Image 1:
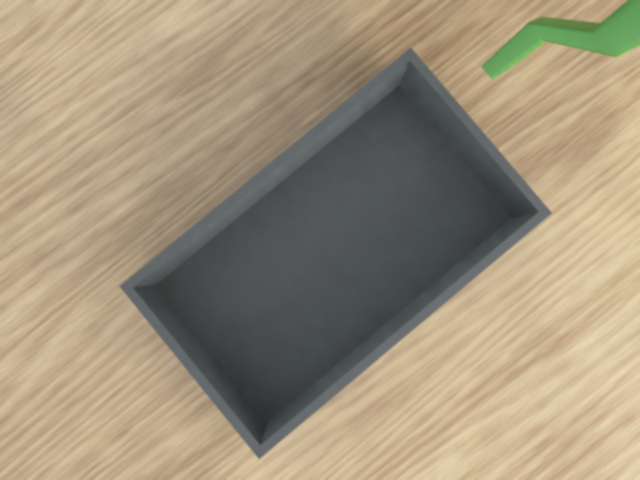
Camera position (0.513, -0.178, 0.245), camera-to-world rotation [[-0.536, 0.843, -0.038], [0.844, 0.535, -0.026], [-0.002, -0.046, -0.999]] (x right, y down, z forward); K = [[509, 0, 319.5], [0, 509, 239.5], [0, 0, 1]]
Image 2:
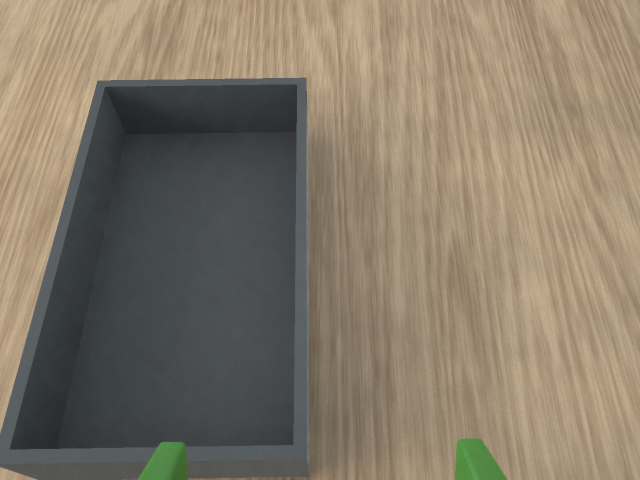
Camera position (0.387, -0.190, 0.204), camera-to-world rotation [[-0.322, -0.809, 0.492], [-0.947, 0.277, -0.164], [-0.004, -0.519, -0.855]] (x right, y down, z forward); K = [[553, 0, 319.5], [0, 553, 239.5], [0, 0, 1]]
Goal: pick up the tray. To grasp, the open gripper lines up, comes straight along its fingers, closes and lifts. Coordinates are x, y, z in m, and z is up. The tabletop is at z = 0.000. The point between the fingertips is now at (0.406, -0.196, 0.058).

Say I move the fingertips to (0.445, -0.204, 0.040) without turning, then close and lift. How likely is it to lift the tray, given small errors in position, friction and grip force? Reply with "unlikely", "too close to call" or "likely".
too close to call

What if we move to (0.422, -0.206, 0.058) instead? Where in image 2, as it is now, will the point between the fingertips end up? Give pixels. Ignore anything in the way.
(335, 403)

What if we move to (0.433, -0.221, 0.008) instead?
(363, 397)

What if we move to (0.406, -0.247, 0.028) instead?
(477, 437)
